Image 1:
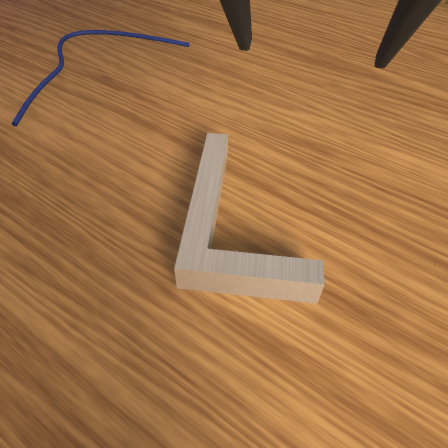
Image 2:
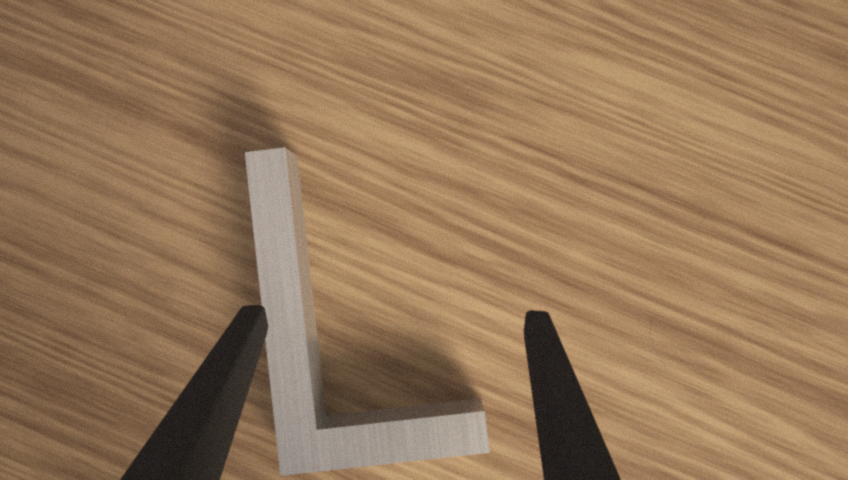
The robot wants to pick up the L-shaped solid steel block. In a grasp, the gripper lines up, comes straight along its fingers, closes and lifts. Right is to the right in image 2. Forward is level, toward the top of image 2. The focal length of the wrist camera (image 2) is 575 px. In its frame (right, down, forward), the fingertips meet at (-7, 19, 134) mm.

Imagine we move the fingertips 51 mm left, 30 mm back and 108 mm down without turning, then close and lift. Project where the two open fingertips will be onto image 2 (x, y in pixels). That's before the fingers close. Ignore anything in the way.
(223, 360) and (364, 363)

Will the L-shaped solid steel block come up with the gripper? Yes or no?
Yes

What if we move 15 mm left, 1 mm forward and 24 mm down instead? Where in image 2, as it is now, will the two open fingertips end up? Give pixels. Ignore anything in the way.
(240, 302) and (457, 306)

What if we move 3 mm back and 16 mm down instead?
(284, 322) and (515, 327)

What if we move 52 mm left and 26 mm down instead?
(110, 306) and (323, 310)
